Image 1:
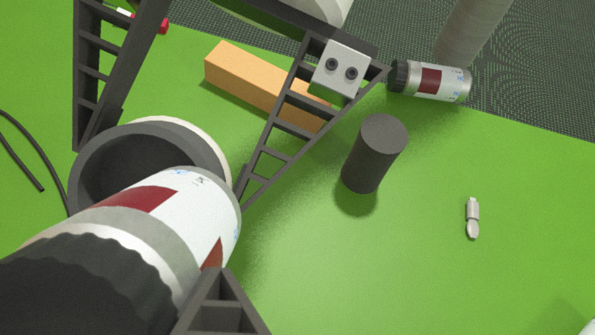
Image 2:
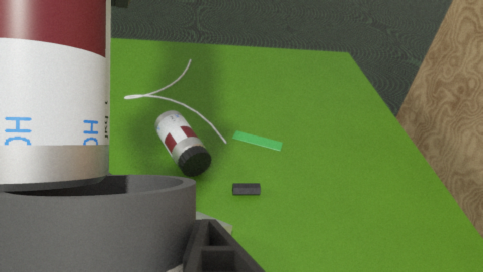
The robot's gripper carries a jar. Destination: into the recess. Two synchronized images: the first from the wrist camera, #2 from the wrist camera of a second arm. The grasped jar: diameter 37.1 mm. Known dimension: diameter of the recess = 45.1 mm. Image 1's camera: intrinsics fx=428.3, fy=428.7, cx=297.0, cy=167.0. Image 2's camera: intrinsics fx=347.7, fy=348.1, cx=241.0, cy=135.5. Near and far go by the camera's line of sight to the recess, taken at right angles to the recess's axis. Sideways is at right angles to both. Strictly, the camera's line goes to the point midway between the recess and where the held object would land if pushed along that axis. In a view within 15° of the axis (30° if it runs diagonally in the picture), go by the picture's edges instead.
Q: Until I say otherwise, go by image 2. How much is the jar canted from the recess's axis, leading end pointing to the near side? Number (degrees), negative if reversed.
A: 0
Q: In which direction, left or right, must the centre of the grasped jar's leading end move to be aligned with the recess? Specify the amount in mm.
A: 15.9 mm right
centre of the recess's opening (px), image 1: [141, 198]
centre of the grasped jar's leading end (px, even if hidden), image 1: [189, 217]
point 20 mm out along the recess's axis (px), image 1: [116, 214]
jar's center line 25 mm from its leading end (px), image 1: [165, 241]
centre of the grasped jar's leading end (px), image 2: [36, 183]
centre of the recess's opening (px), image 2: [100, 183]
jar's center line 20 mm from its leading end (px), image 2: [37, 110]
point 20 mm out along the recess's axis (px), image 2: [101, 111]
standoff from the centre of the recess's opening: 0.2 mm
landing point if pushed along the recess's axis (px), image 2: [36, 183]
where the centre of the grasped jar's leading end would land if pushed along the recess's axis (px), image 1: [189, 217]
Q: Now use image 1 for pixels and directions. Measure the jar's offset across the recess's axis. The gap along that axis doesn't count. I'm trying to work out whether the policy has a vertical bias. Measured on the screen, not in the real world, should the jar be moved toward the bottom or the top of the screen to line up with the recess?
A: Top
